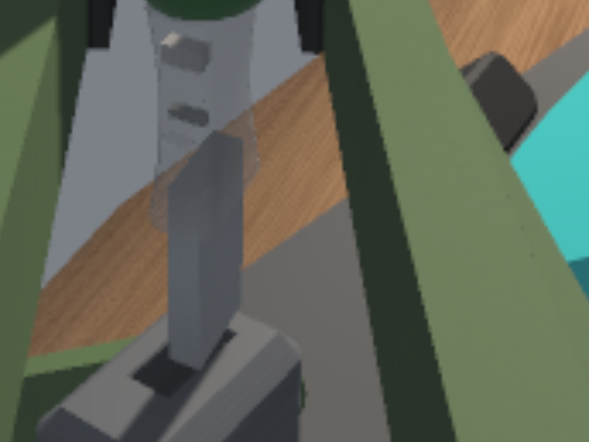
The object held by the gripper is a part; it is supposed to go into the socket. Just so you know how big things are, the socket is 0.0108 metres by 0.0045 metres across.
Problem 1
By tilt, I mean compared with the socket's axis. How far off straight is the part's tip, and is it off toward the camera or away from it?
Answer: 6°, away from the camera
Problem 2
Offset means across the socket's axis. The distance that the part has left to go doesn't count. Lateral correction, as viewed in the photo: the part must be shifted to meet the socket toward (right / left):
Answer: Left
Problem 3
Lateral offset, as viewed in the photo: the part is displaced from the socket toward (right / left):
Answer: Right
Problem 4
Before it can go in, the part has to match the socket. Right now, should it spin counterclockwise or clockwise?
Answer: clockwise
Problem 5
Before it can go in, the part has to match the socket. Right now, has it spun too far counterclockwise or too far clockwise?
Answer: counterclockwise
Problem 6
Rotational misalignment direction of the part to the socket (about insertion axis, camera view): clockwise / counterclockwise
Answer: counterclockwise
